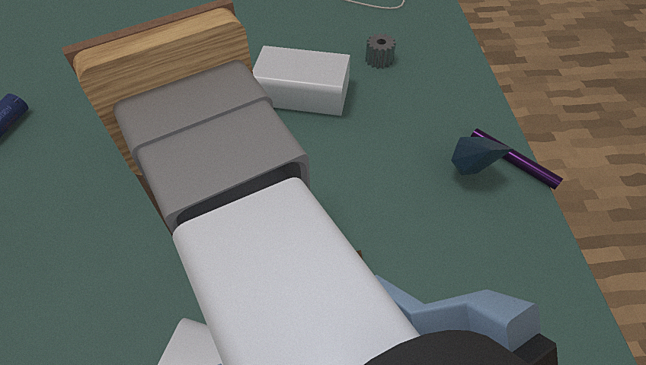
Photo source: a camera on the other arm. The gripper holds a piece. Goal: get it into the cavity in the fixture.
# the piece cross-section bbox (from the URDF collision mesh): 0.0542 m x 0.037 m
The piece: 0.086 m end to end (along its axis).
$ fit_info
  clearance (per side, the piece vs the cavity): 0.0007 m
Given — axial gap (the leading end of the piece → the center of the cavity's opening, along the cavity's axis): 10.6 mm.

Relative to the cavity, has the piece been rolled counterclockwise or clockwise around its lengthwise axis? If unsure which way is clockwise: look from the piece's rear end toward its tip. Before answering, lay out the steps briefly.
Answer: Across its tip, its midline runs from [181, 258] to [305, 203]
Matched to the cavity, that would run from [182, 259] to [304, 201]
So it's rolled about 2° clockwise
=> Clockwise

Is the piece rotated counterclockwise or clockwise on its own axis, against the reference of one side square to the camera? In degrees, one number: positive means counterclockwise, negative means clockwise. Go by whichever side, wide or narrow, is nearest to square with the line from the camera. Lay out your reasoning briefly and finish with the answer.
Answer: Across its tip, its midline runs from [181, 258] to [305, 203]
Square to the camera, that would run from [185, 263] to [303, 196]
So it's rolled about 9° clockwise
=> -9

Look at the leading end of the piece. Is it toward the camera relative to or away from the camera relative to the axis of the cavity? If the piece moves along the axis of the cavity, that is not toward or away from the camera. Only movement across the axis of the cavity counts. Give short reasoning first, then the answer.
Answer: Tip at [246, 229], cavity at [247, 213]
Gap along the axis ≈ 10.6 mm
Pushed straight in, it lands at [236, 210]
Its miss has a component of 8.2 px toward the camera
Scale that way ≈ 1.3 px/mm
Offset = 8.2 / 1.3 = 6.3 mm
=> Toward

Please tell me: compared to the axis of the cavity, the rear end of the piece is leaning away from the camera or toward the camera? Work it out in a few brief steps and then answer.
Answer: If it were straight, the piece would be seen about 59° from end-on
It's seen about 52° from end-on
Its rear end leans 59 - 52 = 7° toward the camera, so its tip points away from the camera
=> Toward

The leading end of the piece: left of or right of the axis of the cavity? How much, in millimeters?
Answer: Left, 3.7 mm

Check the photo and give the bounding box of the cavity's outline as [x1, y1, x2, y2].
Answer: [173, 160, 305, 262]

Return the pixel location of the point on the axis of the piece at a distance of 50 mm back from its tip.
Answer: [304, 331]

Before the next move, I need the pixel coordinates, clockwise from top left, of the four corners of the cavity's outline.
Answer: [173, 217], [301, 160], [305, 210], [198, 262]

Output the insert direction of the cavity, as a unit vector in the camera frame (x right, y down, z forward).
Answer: [-0.50, -0.69, 0.52]

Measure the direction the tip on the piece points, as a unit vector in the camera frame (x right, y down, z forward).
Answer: [-0.49, -0.62, 0.61]

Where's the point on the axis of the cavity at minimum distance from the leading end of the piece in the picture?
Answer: [258, 231]

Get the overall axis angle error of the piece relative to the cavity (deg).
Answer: 7 degrees

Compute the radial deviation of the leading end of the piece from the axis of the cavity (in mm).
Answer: 7.3 mm
